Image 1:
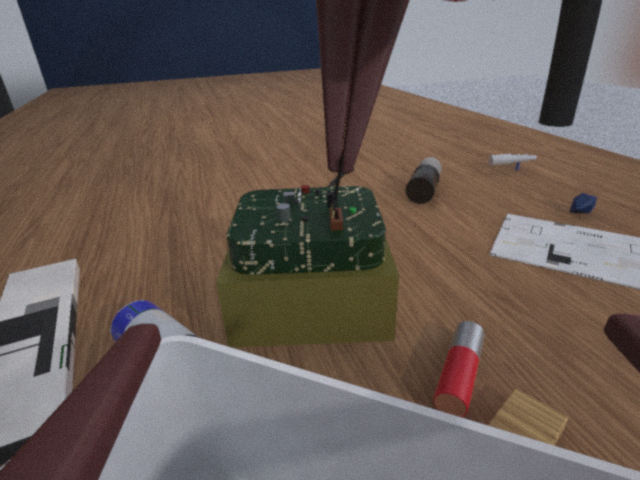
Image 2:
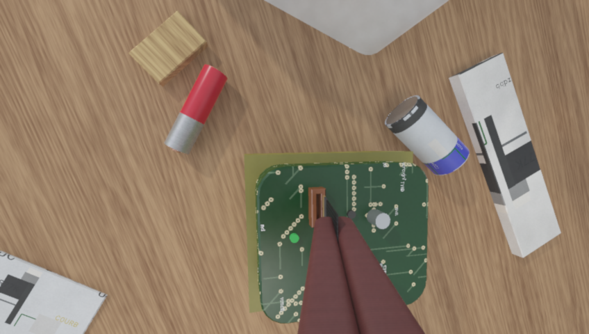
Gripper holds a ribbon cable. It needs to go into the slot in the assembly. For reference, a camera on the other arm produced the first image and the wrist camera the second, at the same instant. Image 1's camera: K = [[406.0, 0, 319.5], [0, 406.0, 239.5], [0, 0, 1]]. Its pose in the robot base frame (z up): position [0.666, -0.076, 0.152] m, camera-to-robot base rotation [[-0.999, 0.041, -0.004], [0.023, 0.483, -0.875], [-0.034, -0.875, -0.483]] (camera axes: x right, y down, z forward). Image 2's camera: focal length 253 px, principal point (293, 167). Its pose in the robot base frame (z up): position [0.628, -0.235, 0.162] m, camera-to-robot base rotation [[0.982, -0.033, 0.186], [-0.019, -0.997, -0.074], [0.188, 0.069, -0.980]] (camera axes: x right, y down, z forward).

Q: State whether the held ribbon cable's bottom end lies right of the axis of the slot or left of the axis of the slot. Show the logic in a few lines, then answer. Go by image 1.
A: Leading end at (332, 213), slot at (335, 214)
Gap along the axis ≈ 0.2 mm
Pushed straight in, it lands at (332, 214)
Its miss has a component of 3.8 px left
Scale that way ≈ 2.01 px/mm
Offset = 3.8 / 2.01 = 1.9 mm
Final answer: Left

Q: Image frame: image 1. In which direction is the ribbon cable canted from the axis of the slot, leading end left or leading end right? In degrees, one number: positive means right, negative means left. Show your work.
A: Leading end at (332, 213)
30 mm back along its center line: (342, 155)
If it were straight, that would be at (330, 155)
The difference has a component of 11.7 px right
At about 2.16 px/mm, that's 11.7 / 2.16 = 5.4 mm
Its rear end leans asin(5.4 / 30) = 10° that way, so its leading end points left
Final answer: -10

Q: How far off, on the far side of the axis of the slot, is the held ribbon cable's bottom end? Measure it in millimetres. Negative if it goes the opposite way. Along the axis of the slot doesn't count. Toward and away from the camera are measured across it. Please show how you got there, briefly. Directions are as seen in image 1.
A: Image 1: leading end at (332, 213), slot at (335, 214)
Image 2: leading end at (323, 207), slot at (319, 208)
Let g be the gap along the axis, d the offset away from image 1's camera, and s the offset to the right in image 1
s ≈ -1.9 mm
In image 1 it looks 0.1 mm out along the axis: 0.9 g + 0.43 d = 0.1
In image 2 it looks -1.3 mm across the axis (down is positive): 0.8 d + 0.61 s = -1.3
Solving: g = 0.2 mm, d = -0.2 mm
Final answer: -0.2
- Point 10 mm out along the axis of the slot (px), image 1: (335, 195)
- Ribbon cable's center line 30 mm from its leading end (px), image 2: (337, 232)
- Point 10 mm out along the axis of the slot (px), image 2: (327, 214)
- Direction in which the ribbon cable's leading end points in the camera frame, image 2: [-0.01, -0.07, 1.00]
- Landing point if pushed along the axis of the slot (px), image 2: (323, 207)
